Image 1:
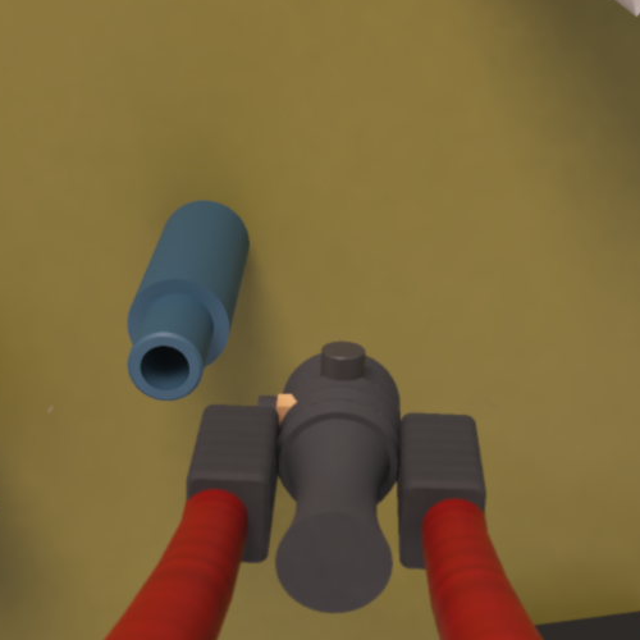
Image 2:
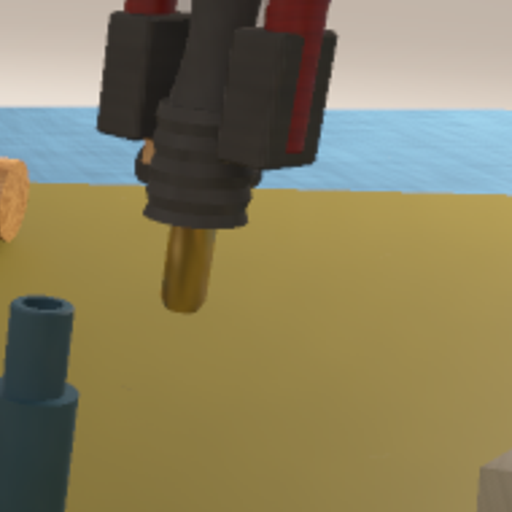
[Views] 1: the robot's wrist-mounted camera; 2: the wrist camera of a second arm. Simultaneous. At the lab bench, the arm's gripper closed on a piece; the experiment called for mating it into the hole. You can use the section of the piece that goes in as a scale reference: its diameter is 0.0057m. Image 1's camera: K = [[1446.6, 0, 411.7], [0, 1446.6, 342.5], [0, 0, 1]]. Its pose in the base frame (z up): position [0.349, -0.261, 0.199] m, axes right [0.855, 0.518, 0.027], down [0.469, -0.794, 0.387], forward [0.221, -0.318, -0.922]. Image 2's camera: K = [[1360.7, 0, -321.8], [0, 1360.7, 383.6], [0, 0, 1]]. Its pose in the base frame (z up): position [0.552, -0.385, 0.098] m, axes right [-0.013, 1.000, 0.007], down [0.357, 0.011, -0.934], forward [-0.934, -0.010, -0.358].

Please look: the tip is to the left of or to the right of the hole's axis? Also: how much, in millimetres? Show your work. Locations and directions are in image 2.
Tip at (181, 308), hole at (42, 303)
Gap along the axis ≈ 4.8 mm
Pushed straight in, it lands at (176, 343)
Its miss has a component of 137.5 px right
Scale that way ≈ 7.55 px/mm
Offset = 137.5 / 7.55 = 18.2 mm
So: right, 18.2 mm

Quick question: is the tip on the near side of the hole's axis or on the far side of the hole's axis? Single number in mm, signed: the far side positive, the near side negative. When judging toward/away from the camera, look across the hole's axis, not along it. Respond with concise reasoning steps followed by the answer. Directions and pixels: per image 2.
Image 2: tip at (181, 308), hole at (42, 303)
Image 1: tip at (343, 359), hole at (164, 368)
Let g be the gap along the axis, d the offset away from image 2's camera, and s the offset to the right in image 2
s ≈ 18.2 mm
In image 2 it looks 0.9 mm out along the axis: 0.96 g + 0.29 d - 0.01 s = 0.9
In image 1 it looks 19.2 mm across the axis (right is positive): -0.88 d + 0.48 s = 19.2
Solving: g = 4.7 mm, d = -11.9 mm
So: -11.9
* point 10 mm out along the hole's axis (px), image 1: (153, 403)
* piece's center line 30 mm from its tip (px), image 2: (215, 77)
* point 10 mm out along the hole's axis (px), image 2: (49, 236)
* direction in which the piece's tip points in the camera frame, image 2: [-0.01, 0.93, 0.36]
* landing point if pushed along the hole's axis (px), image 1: (343, 343)

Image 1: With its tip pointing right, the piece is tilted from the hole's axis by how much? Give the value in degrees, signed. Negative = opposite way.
0
